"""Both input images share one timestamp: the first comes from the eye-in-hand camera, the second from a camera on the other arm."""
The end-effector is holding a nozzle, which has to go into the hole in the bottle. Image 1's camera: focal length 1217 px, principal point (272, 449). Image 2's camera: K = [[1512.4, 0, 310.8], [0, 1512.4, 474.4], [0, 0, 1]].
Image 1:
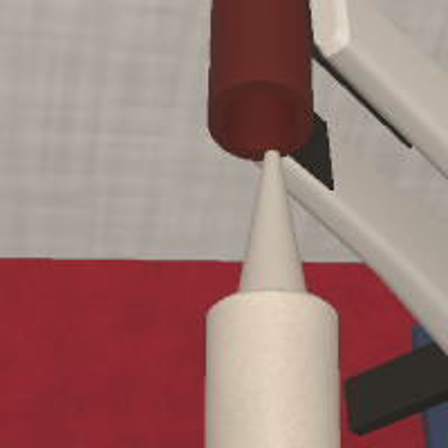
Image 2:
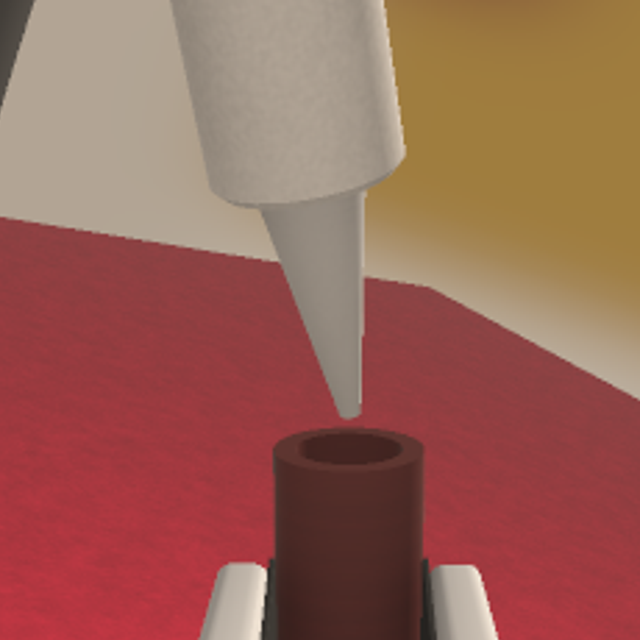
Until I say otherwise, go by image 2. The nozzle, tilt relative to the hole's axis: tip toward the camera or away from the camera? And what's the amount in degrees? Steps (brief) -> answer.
If it were straight, the nozzle would be seen about 74° from end-on
It's seen about 63° from end-on
Its rear end leans 74 - 63 = 11° toward the camera, so its tip points away from the camera
Answer: away, 11°

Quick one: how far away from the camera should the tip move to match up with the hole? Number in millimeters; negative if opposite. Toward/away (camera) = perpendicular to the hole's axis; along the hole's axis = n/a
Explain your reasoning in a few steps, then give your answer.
Image 2: tip at (350, 413), hole at (348, 448)
Image 1: tip at (272, 154), hole at (260, 122)
Let g be the gap along the axis, d the offset away from image 2's camera, and s the offset to the right in image 2
s ≈ 0.1 mm
In image 2 it looks 3.8 mm out along the axis: 0.96 g + 0.29 d = 3.8
In image 1 it looks 4.8 mm out along the axis: 0.68 g - 0.57 d - 0.46 s = 4.8
Solving: g = 4.8 mm, d = -2.8 mm
Answer: 2.8

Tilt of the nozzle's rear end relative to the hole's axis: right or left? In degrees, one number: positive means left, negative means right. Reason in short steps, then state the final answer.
Tip at (350, 413)
30 mm back along its center line: (303, 146)
If it were straight, that would be at (350, 130)
The difference has a component of 47.1 px left
At about 9.95 px/mm, that's 47.1 / 9.95 = 4.7 mm
Its rear end leans asin(4.7 / 30) = 9° that way, so its tip points right
Answer: 9

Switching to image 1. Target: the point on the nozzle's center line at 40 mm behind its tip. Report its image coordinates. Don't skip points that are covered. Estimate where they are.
(272, 394)

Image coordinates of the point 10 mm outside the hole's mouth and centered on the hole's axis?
(260, 168)

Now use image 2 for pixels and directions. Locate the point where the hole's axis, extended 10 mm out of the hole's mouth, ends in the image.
(349, 360)

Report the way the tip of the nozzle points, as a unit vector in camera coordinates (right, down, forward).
[0.17, 0.86, 0.49]

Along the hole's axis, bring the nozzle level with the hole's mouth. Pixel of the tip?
(350, 455)

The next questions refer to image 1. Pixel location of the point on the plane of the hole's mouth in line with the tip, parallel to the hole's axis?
(272, 132)
